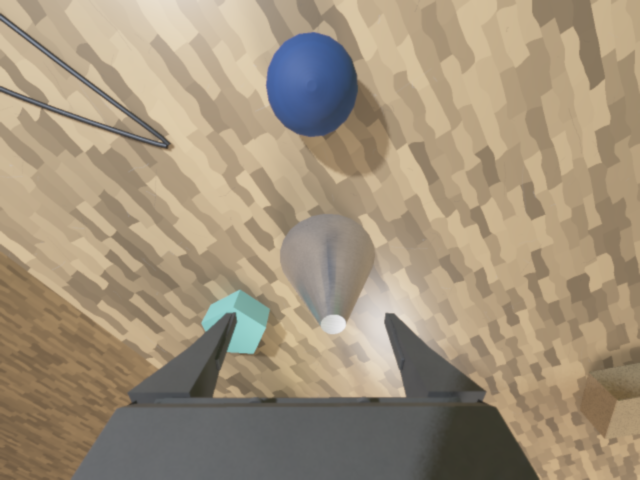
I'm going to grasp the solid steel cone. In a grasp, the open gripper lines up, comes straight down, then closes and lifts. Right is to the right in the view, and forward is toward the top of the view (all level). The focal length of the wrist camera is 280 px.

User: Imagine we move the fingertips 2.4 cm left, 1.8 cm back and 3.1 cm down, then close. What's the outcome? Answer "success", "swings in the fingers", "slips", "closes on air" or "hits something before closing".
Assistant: hits something before closing

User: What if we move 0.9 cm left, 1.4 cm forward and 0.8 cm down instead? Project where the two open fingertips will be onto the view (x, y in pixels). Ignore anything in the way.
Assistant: (220, 285) and (367, 286)

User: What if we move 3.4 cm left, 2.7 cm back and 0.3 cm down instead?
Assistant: (183, 350) and (318, 351)
